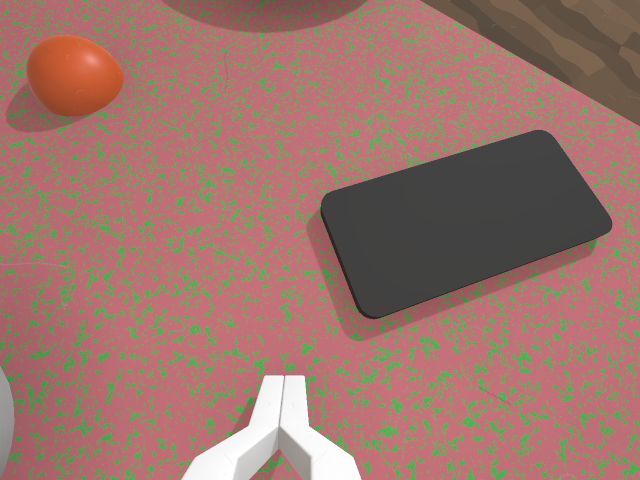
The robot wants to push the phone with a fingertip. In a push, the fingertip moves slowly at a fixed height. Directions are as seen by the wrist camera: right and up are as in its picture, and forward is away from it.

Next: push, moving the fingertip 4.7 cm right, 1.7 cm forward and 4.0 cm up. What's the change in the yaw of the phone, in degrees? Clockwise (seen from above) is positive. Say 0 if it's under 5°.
0
